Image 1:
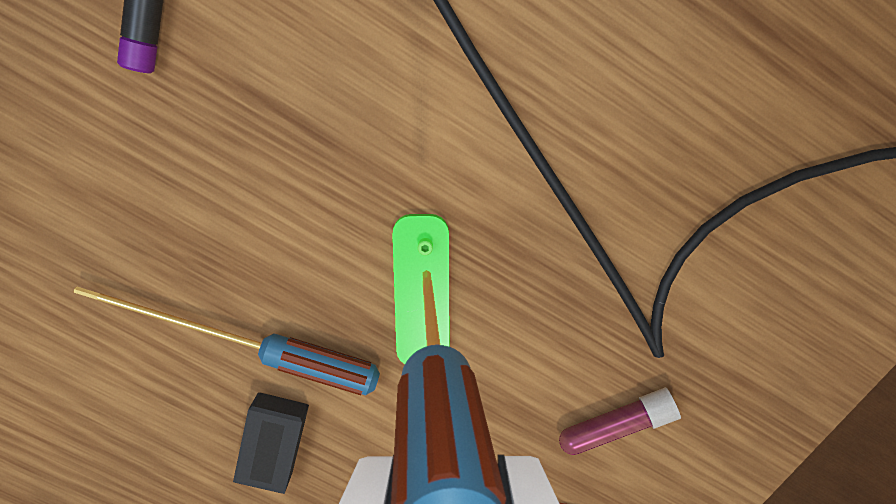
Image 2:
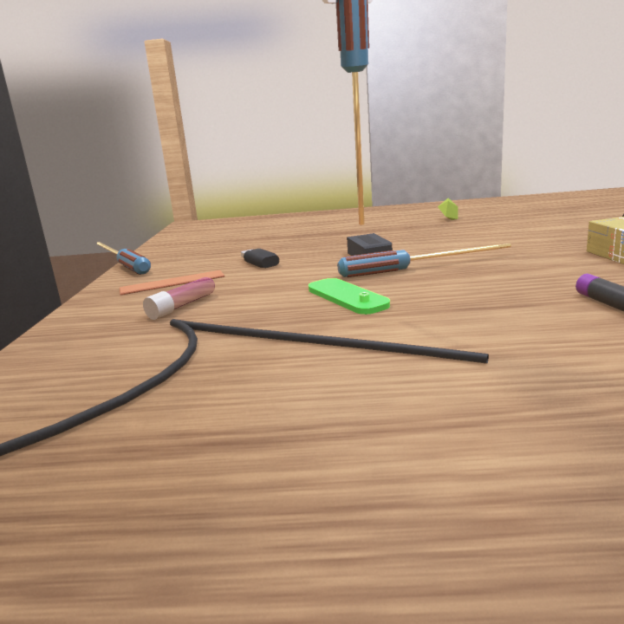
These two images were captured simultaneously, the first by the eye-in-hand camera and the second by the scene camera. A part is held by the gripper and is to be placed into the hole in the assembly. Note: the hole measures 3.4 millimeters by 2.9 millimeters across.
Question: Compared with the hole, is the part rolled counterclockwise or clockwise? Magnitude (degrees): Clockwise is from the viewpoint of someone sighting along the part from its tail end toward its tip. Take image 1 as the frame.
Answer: Hard to tell from this view: probably between 12 degrees clockwise and 21 degrees counterclockwise. I'd look again from closer, or from another side.

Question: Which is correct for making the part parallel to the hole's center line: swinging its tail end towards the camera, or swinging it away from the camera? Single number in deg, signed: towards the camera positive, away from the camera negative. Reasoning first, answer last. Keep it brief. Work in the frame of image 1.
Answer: Tip at [426, 274]
50 mm back along its center line: [431, 323]
If it were straight, that would be at [419, 341]
The difference has a component of 18.7 px towards the camera
At about 3.64 px/mm, that's 18.7 / 3.64 = 5.1 mm
Its tail end leans asin(5.1 / 50) = 6° that way, so its tip points away from the camera
So: -6

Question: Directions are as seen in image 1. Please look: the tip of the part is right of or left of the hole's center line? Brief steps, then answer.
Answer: Tip at [426, 274], hole at [425, 248]
Gap along the axis ≈ 42.5 mm
Pushed straight in, it lands at [430, 238]
Its miss has a component of 3.9 px right
Scale that way ≈ 2.48 px/mm
Offset = 3.9 / 2.48 = 1.6 mm
So: Right

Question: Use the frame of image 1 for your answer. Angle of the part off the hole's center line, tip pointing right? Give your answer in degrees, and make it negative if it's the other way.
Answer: -3

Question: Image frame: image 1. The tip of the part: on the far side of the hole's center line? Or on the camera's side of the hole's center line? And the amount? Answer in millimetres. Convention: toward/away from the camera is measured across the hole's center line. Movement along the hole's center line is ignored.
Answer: 4.5 mm to the camera's side

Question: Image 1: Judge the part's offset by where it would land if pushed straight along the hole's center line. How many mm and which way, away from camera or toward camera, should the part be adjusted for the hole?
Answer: 4.5 mm away from the camera.
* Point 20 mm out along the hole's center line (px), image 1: [423, 264]
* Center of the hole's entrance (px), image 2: [364, 293]
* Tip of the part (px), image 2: [361, 224]
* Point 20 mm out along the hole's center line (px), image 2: [362, 261]
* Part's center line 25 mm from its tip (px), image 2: [359, 180]
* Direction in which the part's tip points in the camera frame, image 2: [0.08, 0.89, 0.45]
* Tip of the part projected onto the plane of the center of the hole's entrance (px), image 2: [365, 295]
